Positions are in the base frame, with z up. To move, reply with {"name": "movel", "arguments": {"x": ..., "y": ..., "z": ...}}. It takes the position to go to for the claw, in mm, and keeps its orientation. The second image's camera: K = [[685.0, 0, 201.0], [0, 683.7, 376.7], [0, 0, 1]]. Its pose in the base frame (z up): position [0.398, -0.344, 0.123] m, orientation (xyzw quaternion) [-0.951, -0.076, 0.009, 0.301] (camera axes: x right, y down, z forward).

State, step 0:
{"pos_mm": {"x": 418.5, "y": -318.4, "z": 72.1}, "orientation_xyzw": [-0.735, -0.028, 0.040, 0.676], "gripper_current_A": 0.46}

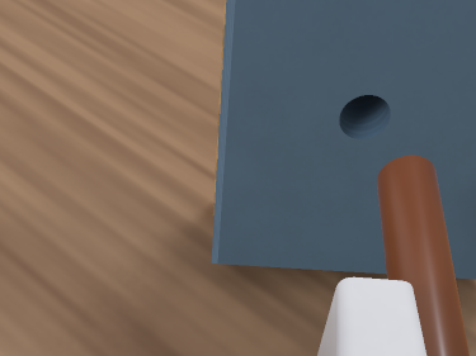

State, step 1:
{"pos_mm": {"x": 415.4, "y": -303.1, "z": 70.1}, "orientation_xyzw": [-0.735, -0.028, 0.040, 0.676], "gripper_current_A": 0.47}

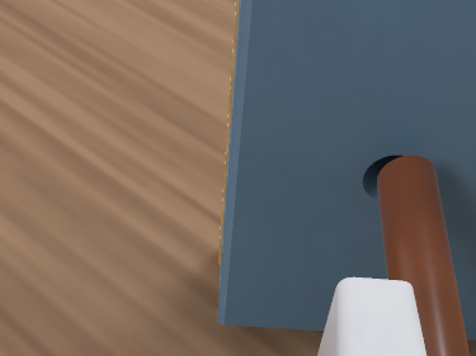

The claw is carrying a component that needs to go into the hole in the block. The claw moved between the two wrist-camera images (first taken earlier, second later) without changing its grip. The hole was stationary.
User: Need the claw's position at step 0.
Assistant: {"x": 418.5, "y": -318.4, "z": 72.1}
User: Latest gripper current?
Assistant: 0.47 A
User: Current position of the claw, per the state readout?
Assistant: {"x": 415.4, "y": -303.1, "z": 70.1}
